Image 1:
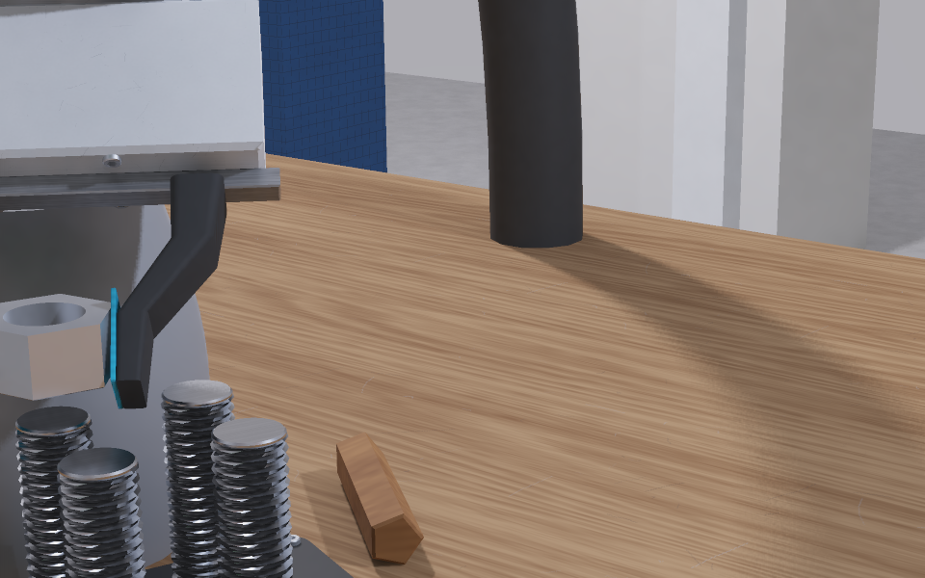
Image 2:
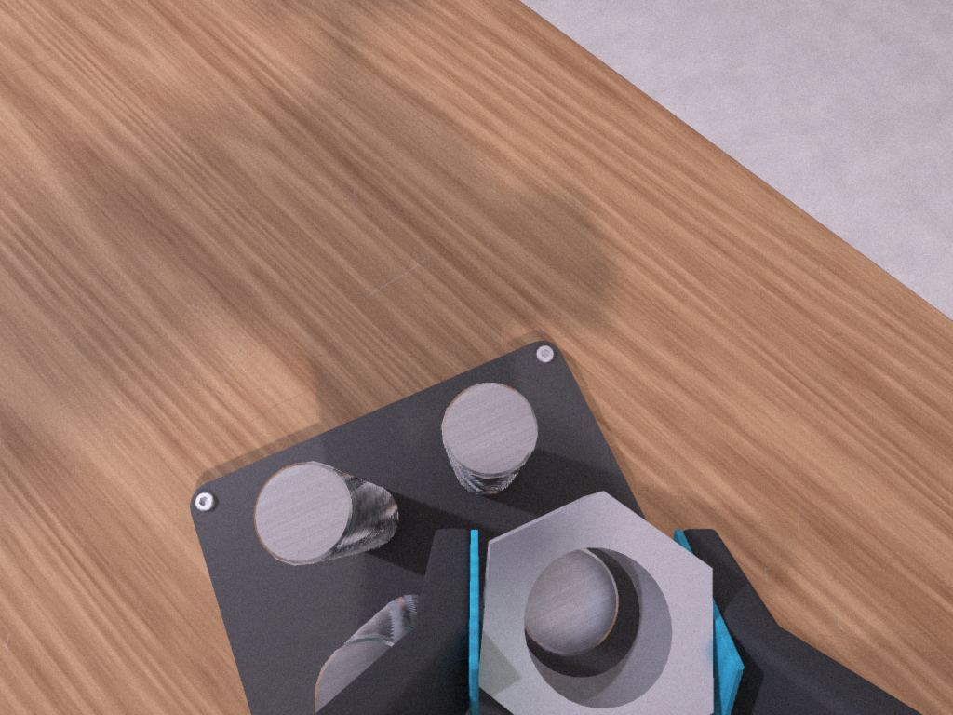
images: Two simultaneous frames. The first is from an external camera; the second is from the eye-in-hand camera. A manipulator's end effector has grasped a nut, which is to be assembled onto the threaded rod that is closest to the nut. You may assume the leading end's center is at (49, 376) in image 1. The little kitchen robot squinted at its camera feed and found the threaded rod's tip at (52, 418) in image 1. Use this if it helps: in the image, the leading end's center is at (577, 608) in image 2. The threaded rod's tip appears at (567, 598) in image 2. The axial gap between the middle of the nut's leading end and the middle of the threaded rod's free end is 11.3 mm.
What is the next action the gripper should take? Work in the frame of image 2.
It's lined up and straight, so push it straight on.
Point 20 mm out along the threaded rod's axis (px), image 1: (46, 345)
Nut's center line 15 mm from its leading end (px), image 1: (45, 321)
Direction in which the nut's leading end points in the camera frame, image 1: [0.01, 0.96, 0.28]
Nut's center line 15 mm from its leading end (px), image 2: (595, 623)
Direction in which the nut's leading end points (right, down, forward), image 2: [0.00, 0.28, 0.96]
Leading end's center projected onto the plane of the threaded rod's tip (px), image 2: (567, 600)
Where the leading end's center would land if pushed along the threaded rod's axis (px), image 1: (53, 417)

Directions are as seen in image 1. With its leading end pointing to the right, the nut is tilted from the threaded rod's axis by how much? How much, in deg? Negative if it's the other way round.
0.0

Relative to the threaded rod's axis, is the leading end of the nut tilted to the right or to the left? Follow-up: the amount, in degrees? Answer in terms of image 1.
0.0°
